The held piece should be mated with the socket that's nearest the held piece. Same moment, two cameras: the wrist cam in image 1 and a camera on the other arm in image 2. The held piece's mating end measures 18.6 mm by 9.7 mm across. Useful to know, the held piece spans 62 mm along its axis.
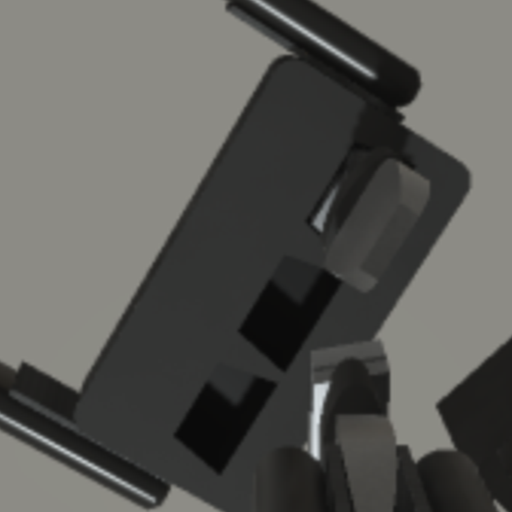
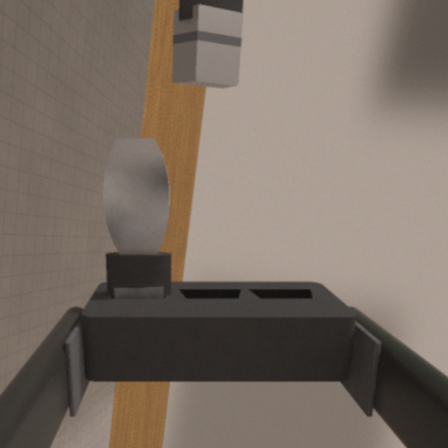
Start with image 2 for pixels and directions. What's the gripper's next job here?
Swing the held piece's back end 2° to the left, pivoting on its leading end. Twist it 31° clockwise, as seen from its back end. Shift the held piece 2 mm to the right and 4 mm nearer to the camera. Then push it straight in.
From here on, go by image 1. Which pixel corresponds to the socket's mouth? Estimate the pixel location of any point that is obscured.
(288, 309)
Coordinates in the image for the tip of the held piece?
(343, 401)
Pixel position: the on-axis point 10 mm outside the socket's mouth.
(291, 321)
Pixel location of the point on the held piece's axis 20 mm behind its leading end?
(350, 444)
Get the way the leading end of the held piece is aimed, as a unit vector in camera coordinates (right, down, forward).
[0.01, -0.34, 0.94]
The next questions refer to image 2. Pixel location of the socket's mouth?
(211, 293)
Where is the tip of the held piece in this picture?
(207, 84)
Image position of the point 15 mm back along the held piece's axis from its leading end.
(210, 26)
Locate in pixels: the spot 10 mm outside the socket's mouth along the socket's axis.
(211, 263)
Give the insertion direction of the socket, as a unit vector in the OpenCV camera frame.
[0.00, 0.96, 0.29]
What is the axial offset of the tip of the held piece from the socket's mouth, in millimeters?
62
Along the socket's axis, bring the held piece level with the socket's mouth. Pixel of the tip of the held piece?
(204, 290)
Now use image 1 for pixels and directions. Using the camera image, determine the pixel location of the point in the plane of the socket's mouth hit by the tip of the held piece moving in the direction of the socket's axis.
(311, 311)
